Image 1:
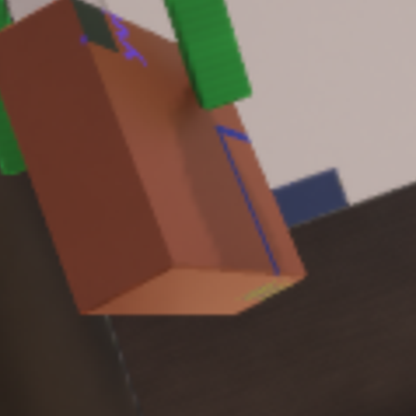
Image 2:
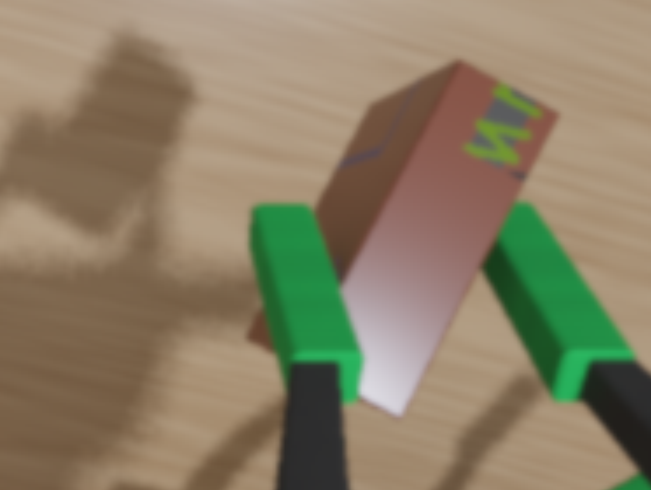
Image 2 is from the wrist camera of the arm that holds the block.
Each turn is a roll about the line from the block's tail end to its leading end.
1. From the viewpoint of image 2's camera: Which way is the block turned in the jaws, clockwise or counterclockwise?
Clockwise
